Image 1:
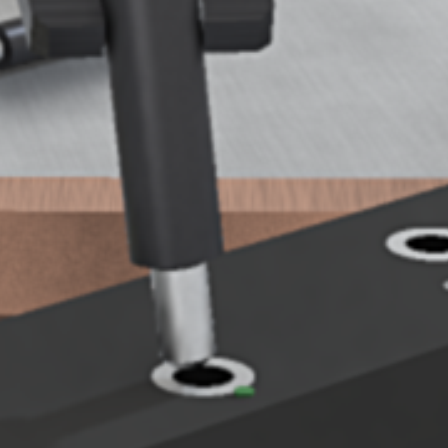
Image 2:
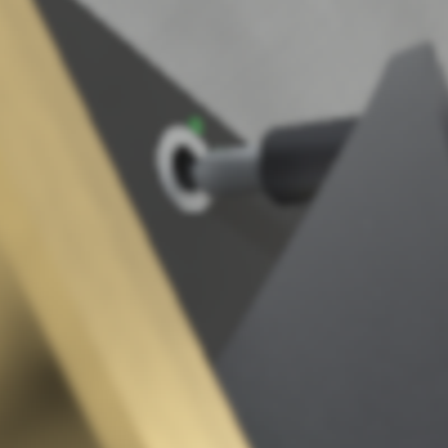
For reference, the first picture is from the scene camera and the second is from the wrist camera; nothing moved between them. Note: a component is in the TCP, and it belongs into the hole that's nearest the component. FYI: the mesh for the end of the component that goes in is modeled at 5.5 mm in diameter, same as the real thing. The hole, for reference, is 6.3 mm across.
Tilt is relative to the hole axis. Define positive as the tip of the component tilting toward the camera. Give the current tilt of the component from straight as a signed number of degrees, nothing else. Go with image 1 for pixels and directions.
4.5
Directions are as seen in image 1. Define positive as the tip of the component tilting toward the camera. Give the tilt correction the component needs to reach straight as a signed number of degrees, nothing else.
-4.5
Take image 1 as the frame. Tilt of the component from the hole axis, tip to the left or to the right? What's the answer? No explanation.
Right
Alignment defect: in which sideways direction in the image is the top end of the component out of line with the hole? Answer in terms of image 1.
Left
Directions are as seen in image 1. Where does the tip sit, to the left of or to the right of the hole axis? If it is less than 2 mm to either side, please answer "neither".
neither
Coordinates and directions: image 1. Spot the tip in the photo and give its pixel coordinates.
[188, 362]
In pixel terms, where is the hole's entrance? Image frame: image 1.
[203, 376]
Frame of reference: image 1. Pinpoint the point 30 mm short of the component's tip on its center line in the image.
[156, 64]
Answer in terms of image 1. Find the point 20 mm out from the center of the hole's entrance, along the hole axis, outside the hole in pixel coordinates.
[204, 184]
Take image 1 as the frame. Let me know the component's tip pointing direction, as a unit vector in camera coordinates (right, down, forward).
[0.11, 0.93, 0.36]
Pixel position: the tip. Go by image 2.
[205, 175]
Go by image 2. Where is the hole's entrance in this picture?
[186, 169]
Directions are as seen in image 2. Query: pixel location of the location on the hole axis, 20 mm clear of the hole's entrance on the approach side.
[328, 128]
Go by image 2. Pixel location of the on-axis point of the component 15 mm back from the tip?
[310, 162]
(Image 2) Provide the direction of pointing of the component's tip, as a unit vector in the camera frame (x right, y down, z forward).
[-0.87, 0.15, 0.47]
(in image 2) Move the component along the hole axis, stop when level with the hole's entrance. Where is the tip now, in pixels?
[193, 179]
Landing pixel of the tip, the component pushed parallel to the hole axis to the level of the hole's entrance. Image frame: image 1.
[188, 378]
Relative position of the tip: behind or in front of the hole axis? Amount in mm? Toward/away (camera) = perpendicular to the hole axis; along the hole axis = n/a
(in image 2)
Behind, 1 mm
